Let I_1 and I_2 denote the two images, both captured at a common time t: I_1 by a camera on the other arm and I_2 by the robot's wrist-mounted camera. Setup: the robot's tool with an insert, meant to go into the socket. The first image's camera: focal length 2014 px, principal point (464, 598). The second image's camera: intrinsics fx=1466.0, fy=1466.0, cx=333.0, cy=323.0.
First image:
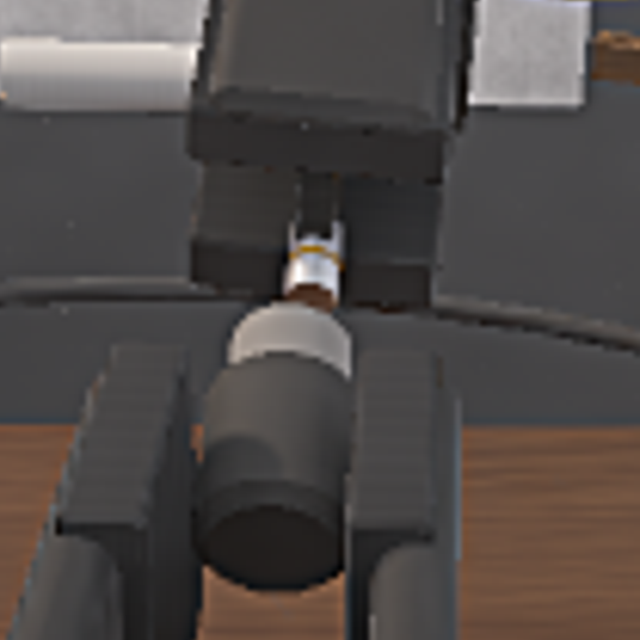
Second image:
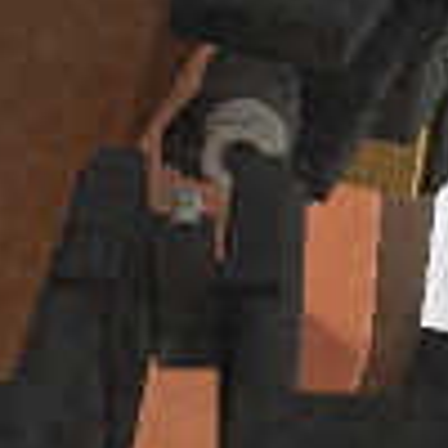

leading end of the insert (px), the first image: (311, 299)
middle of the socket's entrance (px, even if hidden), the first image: (292, 347)
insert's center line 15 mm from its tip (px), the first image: (321, 184)
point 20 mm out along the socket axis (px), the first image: (306, 203)
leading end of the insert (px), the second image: (180, 203)
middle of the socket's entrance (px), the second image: (241, 158)
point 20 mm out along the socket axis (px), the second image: (231, 240)
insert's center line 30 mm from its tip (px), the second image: (190, 350)
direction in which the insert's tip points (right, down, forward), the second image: [-0.12, -0.56, 0.82]
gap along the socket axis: 13.9 mm
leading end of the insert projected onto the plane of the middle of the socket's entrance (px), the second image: (190, 149)
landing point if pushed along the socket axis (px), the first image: (302, 401)
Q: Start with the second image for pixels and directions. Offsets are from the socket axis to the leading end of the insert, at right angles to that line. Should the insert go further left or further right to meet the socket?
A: right
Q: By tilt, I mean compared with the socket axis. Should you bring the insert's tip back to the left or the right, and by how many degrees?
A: The right, 7°
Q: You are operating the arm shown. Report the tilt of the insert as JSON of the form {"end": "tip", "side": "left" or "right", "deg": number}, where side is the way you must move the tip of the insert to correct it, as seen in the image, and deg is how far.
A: {"end": "tip", "side": "right", "deg": 7}
